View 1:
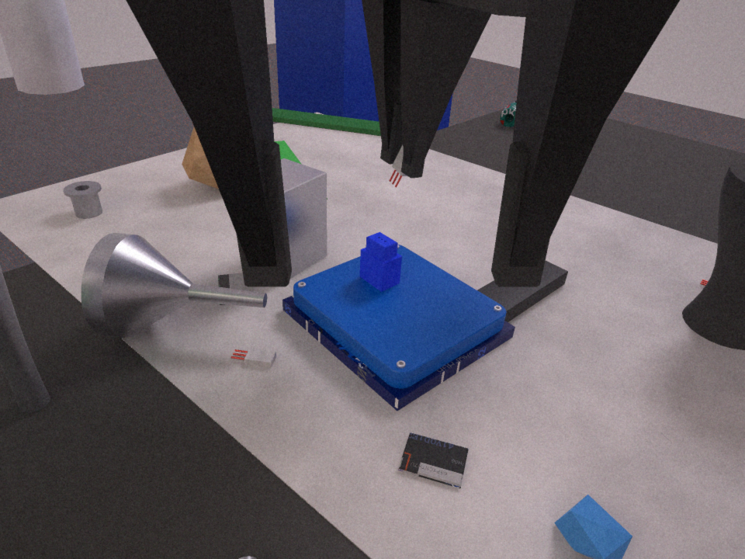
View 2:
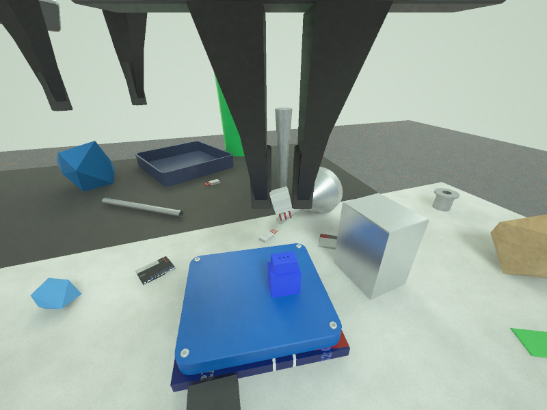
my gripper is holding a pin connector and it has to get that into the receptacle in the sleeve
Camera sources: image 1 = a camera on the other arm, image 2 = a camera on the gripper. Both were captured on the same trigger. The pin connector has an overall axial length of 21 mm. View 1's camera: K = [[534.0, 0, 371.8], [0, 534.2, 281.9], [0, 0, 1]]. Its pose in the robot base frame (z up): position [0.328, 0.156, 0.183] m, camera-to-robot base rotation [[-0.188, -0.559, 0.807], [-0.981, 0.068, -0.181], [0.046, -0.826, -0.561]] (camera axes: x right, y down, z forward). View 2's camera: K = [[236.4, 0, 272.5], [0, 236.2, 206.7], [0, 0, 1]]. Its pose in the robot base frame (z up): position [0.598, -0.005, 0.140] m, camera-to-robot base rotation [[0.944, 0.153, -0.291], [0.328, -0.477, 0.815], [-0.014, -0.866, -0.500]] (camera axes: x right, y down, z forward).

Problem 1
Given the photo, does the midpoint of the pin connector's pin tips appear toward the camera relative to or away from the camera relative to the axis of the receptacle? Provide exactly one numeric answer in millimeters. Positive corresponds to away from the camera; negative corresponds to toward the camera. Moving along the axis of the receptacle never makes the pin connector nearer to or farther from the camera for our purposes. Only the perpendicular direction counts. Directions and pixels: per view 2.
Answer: -4.6
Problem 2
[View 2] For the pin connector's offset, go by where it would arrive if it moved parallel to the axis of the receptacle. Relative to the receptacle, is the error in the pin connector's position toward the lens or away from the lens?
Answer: Toward the lens
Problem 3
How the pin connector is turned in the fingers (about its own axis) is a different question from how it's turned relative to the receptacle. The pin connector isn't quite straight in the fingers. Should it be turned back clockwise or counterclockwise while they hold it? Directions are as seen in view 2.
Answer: It should be turned back clockwise, 9.9 degrees.
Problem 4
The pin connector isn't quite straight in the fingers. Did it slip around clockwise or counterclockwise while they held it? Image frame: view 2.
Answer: It slipped around counterclockwise, 9.9 degrees.
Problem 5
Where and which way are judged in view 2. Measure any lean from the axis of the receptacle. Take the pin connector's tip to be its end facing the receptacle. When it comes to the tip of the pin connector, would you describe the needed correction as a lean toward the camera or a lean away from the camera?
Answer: Toward
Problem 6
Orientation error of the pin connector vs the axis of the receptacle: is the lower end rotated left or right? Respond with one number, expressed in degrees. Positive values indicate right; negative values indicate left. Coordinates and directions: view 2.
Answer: 10.2
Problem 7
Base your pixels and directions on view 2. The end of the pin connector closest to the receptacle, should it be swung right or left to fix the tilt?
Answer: It should be swung left.
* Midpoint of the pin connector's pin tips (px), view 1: [392, 184]
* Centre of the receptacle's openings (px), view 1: [382, 239]
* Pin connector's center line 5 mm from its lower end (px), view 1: [397, 175]
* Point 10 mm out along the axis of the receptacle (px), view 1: [383, 222]
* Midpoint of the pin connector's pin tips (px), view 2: [286, 218]
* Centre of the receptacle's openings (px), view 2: [283, 257]
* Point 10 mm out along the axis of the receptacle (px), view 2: [284, 244]
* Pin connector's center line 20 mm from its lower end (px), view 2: [278, 192]
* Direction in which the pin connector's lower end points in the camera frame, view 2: [0.21, 0.64, 0.74]
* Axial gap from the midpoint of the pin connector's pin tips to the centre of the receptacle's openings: 30.3 mm
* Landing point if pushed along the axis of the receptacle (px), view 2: [285, 262]
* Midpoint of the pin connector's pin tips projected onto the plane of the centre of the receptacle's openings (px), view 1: [388, 236]
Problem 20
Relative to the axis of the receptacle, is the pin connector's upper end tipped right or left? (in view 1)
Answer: Right
